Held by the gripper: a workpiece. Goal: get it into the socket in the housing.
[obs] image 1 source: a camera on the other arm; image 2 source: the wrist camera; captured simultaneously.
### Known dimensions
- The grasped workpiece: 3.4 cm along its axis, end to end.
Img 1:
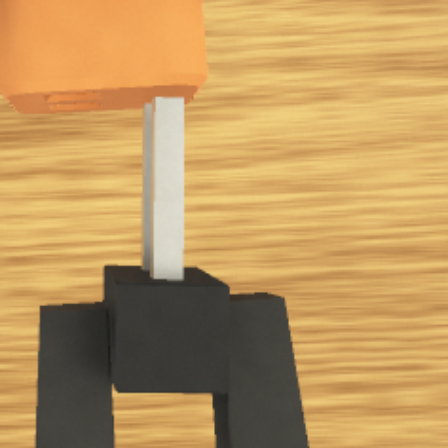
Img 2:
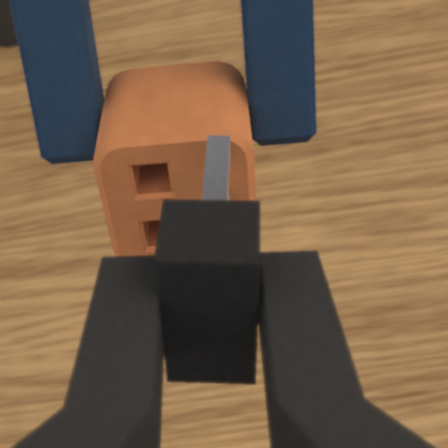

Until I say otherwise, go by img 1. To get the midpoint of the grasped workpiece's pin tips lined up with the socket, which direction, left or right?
Left

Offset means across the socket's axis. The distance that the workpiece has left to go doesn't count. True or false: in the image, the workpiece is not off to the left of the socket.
True

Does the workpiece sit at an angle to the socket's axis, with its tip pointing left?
No

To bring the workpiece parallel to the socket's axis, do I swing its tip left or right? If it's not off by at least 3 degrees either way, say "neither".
Left

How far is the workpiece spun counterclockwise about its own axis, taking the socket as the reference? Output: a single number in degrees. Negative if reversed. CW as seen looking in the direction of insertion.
-3.8

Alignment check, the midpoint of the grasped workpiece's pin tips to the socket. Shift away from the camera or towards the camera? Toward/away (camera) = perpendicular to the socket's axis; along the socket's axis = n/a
Away

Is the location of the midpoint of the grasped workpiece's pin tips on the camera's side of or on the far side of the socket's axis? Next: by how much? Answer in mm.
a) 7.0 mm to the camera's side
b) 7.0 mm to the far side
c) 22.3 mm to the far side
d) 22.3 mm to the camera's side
a

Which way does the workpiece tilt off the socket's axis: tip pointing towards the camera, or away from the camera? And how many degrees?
2.3 degrees towards

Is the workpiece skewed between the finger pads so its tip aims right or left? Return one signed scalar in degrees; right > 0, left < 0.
4.1

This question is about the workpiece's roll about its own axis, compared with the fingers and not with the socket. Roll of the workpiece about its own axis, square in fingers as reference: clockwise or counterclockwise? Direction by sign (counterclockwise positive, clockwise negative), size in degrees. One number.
0.1

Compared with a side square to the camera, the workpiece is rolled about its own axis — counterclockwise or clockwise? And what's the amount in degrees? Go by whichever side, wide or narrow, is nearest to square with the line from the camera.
6.5 degrees clockwise
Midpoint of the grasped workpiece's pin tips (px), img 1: [162, 101]
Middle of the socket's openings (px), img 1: [74, 102]
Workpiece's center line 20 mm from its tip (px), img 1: [161, 260]
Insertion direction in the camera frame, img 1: [-0.05, -0.98, 0.21]
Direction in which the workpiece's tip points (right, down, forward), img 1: [0.02, -0.99, 0.17]
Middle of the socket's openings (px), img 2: [156, 209]
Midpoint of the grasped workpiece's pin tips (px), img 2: [219, 174]
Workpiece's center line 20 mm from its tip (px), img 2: [213, 257]
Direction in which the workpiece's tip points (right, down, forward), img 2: [0.06, -0.70, 0.71]
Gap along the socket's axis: 1.4 mm
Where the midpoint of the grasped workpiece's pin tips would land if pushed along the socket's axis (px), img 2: [219, 169]
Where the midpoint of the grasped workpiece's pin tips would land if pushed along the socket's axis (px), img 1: [161, 91]

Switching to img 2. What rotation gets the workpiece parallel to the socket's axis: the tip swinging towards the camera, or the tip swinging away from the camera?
Away

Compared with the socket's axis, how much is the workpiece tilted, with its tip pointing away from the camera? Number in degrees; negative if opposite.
-2.9

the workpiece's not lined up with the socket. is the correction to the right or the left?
to the left

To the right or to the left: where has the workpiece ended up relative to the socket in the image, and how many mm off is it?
To the right, 10.8 mm
